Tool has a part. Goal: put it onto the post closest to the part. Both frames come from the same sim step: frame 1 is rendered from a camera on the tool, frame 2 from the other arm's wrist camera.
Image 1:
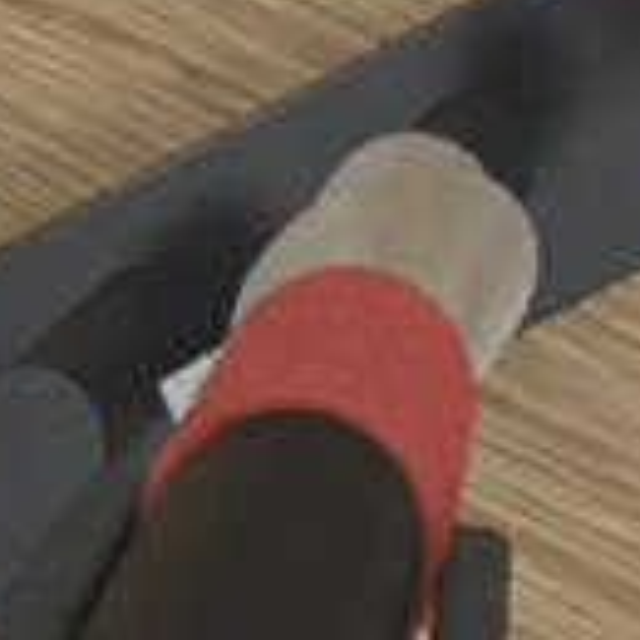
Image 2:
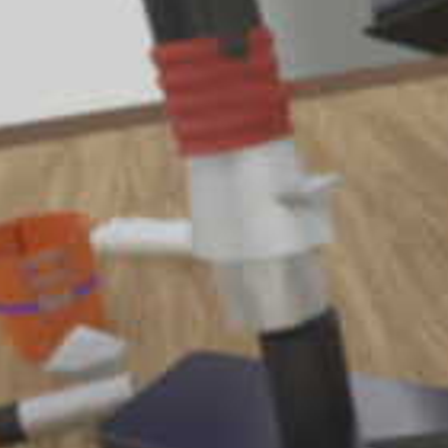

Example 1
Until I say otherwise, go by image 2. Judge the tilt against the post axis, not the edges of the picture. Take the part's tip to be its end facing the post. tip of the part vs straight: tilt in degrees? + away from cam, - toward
-6°
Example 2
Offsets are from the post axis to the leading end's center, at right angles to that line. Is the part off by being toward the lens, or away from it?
Toward the lens, 1.2 mm.
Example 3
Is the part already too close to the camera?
Yes
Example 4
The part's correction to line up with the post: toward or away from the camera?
Away
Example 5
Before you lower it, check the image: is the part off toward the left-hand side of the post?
Yes
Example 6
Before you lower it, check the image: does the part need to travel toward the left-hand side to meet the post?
No
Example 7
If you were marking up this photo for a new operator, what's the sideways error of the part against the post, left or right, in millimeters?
Left, 4.0 mm
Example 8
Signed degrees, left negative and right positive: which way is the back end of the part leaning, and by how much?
-2°
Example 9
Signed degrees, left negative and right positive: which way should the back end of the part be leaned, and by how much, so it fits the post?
+2°
